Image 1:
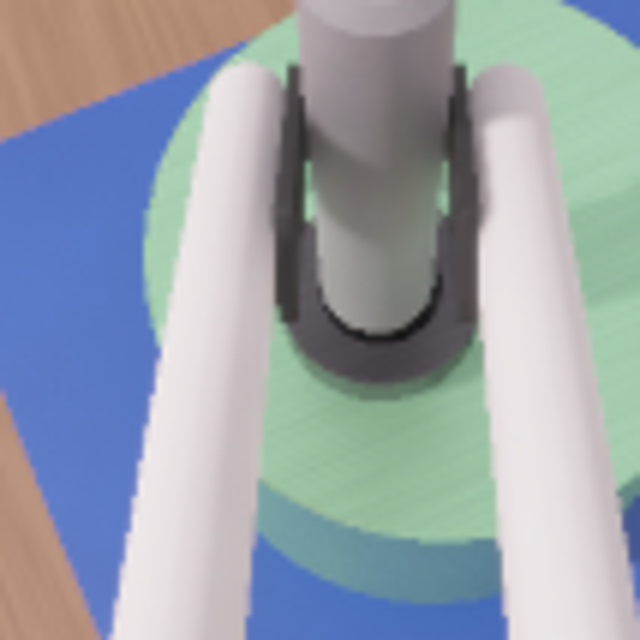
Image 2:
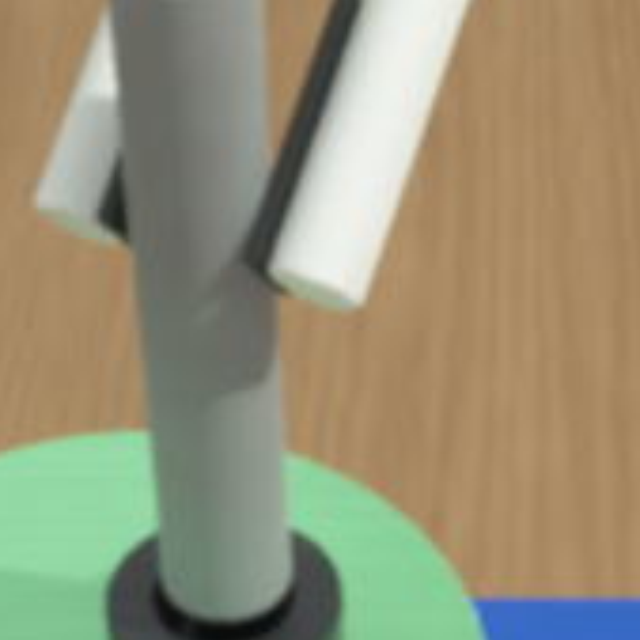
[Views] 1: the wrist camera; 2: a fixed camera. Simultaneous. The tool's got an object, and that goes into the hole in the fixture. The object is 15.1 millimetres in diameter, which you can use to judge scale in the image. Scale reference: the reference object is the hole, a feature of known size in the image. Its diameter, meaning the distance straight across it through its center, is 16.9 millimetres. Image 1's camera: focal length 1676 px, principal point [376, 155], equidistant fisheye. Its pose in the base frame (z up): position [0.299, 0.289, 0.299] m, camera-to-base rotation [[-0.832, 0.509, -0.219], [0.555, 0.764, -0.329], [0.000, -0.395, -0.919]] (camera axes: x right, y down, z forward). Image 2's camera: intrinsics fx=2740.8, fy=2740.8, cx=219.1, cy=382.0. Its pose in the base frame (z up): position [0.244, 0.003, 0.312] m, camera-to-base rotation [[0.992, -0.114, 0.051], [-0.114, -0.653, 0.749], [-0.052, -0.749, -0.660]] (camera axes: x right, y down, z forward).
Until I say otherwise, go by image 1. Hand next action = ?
It's lined up and straight, so guide it straight in.
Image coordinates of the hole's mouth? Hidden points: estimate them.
[380, 285]
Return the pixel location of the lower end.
[376, 283]
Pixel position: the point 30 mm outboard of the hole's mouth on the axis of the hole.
[381, 205]
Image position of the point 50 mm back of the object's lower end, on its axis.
[376, 133]
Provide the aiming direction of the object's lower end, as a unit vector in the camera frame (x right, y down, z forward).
[0.00, 0.40, 0.92]
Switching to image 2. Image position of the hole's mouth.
[223, 594]
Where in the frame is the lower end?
[227, 584]
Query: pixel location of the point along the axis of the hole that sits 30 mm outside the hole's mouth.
[209, 404]
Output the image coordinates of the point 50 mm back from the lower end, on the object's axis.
[203, 251]
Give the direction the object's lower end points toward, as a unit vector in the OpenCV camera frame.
[0.05, 0.75, 0.66]
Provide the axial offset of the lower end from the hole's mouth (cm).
0.16 cm
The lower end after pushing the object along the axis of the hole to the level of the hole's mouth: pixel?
[228, 594]
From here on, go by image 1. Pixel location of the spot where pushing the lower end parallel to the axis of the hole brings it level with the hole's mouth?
[376, 287]
